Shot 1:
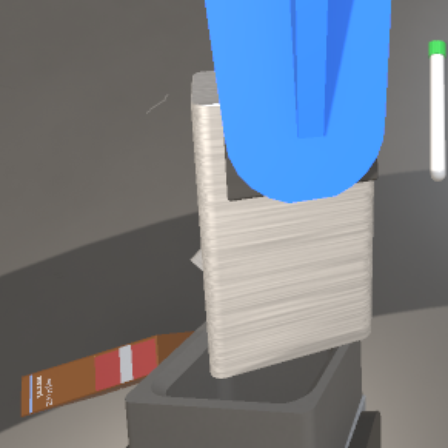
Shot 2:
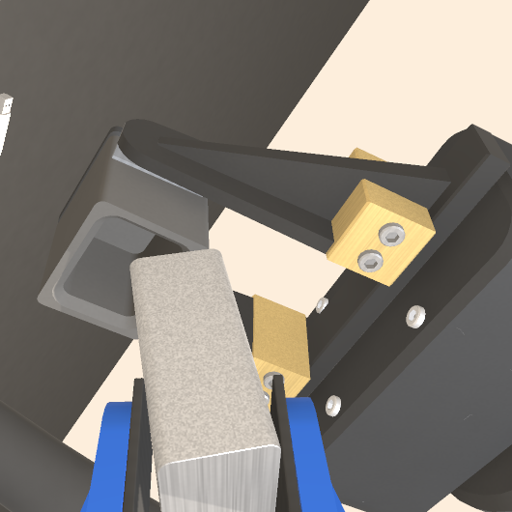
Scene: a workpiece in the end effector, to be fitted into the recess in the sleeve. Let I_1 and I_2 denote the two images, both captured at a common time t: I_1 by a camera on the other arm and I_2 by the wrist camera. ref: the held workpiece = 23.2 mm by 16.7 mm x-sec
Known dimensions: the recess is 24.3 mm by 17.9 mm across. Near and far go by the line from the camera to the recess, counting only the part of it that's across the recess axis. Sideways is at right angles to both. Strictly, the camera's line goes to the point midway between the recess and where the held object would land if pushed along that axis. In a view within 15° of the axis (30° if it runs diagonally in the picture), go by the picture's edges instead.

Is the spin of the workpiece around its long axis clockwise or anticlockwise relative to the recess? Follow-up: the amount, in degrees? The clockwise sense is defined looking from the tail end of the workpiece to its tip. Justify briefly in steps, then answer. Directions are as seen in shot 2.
Across its tip, its midline runs from (134, 305) to (221, 293)
Matched to the recess, that would run from (139, 287) to (215, 310)
So it's rolled about 32° anticlockwise
Answer: 32 deg anticlockwise
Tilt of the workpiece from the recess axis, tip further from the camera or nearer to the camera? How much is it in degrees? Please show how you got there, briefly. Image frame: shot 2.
If it were straight, the workpiece would be seen about 45° from end-on
It's seen about 45° from end-on
Its tail end leans 45 - 45 = 0°
Answer: 0 deg
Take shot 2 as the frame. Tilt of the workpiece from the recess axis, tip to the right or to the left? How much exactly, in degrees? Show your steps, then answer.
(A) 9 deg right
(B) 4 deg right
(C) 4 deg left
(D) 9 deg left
Tip at (178, 299)
30 mm back along its center line: (206, 435)
If it were straight, that would be at (174, 438)
The difference has a component of 31.7 px to the right
At about 6.51 px/mm, that's 31.7 / 6.51 = 4.9 mm
Its tail end leans asin(4.9 / 30) = 9° that way, so its tip points to the left
Answer: D
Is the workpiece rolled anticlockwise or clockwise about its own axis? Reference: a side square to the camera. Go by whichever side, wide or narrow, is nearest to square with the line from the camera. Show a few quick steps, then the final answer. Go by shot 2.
Across its tip, its midline runs from (134, 305) to (221, 293)
Square to the camera, that would run from (134, 308) to (221, 289)
So it's rolled about 6° clockwise
Answer: Clockwise
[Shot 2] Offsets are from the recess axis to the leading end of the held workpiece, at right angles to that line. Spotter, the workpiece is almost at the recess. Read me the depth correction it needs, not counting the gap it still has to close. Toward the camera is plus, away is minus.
-6.5 mm
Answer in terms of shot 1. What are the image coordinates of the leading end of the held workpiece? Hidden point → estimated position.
(290, 321)
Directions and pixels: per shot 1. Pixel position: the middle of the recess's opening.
(254, 357)
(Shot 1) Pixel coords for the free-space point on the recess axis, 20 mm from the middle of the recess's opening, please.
(249, 251)
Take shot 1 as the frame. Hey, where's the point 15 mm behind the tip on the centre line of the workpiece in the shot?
(287, 240)
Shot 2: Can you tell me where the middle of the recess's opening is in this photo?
(121, 276)
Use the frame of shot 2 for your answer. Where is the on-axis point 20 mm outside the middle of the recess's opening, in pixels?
(111, 350)
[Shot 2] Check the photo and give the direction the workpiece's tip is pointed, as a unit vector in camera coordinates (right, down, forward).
[-0.19, -0.61, 0.77]
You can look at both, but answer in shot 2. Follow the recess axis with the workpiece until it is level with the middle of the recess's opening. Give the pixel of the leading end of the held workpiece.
(179, 257)
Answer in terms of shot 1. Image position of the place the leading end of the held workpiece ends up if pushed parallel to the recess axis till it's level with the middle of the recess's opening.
(293, 390)
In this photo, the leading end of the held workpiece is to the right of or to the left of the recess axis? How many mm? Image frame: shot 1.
5.8 mm right
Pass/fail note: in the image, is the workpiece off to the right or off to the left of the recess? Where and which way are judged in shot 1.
Off to the right
